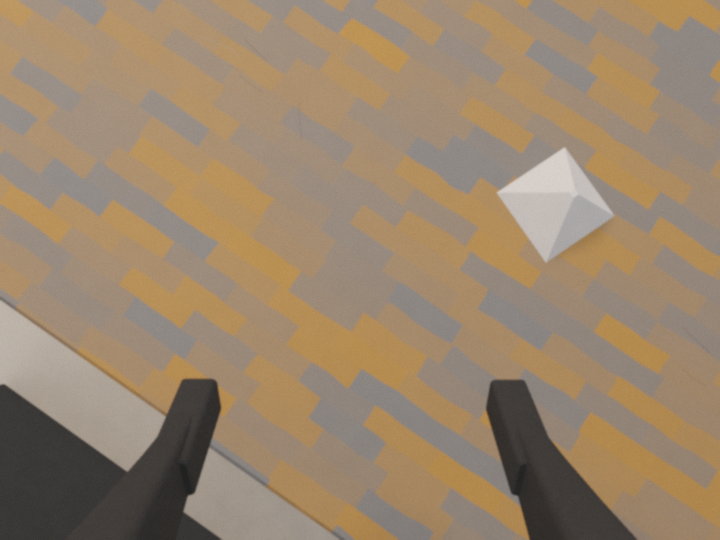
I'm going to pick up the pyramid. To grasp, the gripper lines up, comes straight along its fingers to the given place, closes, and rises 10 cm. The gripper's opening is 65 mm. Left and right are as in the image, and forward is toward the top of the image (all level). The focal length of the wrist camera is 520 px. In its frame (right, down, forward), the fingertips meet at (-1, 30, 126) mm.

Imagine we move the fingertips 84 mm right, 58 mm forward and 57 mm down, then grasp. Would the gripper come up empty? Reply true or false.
true

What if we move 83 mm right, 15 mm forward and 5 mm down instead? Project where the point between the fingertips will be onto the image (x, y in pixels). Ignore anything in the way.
(678, 332)

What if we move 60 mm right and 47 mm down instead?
(532, 374)

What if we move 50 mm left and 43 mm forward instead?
(155, 218)

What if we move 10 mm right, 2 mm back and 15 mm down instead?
(390, 394)

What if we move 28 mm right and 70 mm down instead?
(427, 368)

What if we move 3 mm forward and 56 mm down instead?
(354, 362)

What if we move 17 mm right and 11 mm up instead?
(432, 401)
